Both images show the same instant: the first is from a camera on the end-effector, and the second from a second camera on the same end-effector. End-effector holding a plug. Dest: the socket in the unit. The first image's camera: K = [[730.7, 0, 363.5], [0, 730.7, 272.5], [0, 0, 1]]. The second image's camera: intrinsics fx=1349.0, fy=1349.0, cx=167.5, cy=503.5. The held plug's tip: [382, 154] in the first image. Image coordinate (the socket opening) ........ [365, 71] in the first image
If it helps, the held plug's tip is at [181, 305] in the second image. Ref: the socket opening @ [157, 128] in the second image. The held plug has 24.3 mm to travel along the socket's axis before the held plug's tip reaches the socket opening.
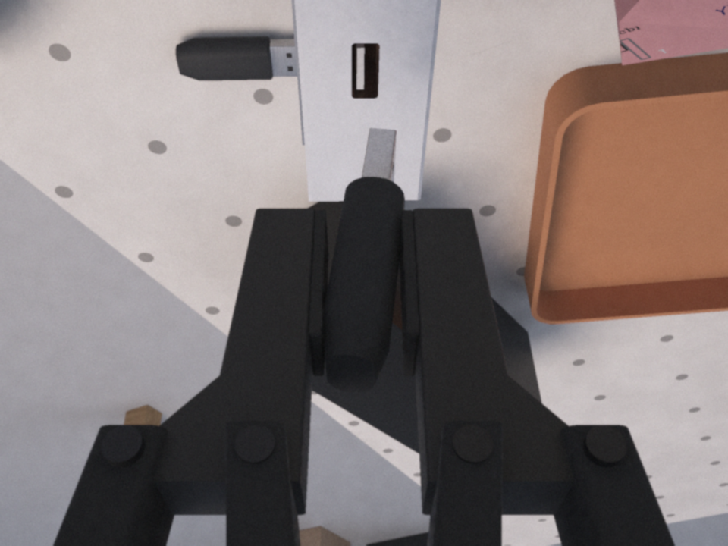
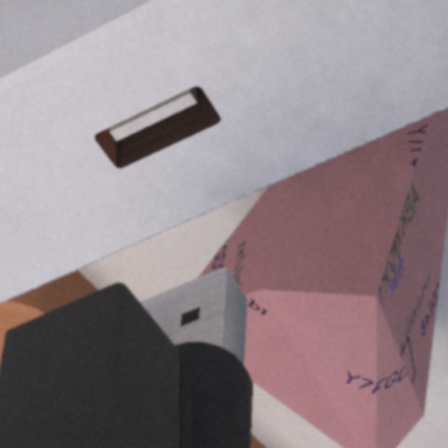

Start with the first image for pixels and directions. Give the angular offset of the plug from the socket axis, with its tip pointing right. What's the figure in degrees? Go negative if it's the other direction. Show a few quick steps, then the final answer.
Tip at [382, 154]
30 mm back along its center line: [361, 297]
If it were straight, that would be at [391, 296]
The difference has a component of 29.8 px left
At about 6.86 px/mm, that's 29.8 / 6.86 = 4.3 mm
Its rear end leans asin(4.3 / 30) = 8° that way, so its tip points right
=> +8
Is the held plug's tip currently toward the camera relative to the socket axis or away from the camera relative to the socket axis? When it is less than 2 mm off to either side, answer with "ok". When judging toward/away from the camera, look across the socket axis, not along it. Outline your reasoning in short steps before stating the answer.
The first image: tip at [382, 154], socket at [365, 71]
The second image: tip at [181, 305], socket at [157, 128]
Let g be the gap along the axis, d the offset away from the first image's camera, and s the offset to the right in the first image
s ≈ 2.3 mm
In the first image it looks 13.7 mm out along the axis: 0.6 g + 0.8 d - 0.01 s = 13.7
In the second image it looks 2.0 mm across the axis (right is positive): -0.84 d + 0.54 s = 2.0
Solving: g = 24.1 mm, d = -0.9 mm
=> ok
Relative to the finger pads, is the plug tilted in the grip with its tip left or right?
right
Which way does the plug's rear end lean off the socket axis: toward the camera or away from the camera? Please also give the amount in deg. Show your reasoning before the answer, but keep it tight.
Tip at [382, 154]
30 mm back along its center line: [361, 297]
If it were straight, that would be at [391, 296]
The difference has a component of 0.9 px away from the camera
At about 4.04 px/mm, that's 0.9 / 4.04 = 0.2 mm
Its rear end leans asin(0.2 / 30) = 0° that way
=> 0°
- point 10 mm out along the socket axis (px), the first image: [366, 105]
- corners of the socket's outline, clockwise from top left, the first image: [351, 43], [379, 43], [378, 98], [351, 98]
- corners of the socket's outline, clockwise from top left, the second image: [91, 135], [199, 83], [223, 121], [117, 170]
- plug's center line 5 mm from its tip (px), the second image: [177, 339]
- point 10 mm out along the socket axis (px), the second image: [158, 192]
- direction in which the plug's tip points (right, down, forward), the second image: [0.07, -0.73, 0.68]
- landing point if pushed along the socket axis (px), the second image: [176, 139]
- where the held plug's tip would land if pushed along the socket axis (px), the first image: [376, 66]
